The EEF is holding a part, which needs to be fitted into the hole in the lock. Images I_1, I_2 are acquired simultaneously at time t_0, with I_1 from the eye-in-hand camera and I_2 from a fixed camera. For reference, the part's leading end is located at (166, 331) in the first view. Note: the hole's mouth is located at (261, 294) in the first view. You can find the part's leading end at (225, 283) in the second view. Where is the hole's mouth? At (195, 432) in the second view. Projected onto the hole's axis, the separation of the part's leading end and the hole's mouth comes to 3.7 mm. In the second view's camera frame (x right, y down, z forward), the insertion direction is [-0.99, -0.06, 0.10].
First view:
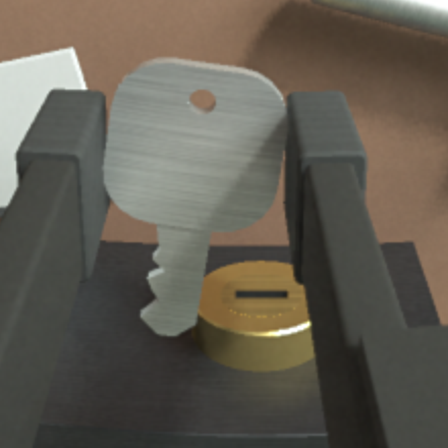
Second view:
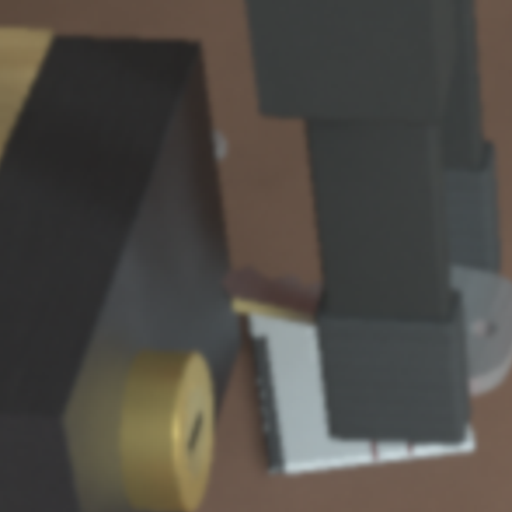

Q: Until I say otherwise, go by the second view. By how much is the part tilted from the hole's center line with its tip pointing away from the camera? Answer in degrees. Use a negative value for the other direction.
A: 4
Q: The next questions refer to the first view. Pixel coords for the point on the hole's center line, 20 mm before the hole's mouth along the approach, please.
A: (263, 202)
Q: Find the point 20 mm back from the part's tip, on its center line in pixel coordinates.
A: (182, 229)
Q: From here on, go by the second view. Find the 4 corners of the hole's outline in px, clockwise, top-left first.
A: (200, 406), (202, 420), (190, 459), (187, 445)
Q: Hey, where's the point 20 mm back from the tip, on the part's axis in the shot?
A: (346, 308)
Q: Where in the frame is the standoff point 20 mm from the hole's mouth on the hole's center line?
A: (320, 439)
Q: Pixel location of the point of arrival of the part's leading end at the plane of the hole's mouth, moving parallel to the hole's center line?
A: (202, 282)
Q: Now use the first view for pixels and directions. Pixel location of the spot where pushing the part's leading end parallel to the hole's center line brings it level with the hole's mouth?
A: (166, 348)
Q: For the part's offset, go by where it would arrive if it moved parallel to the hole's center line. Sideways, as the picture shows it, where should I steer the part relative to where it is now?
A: Further right
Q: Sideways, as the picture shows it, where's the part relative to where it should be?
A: Too far left
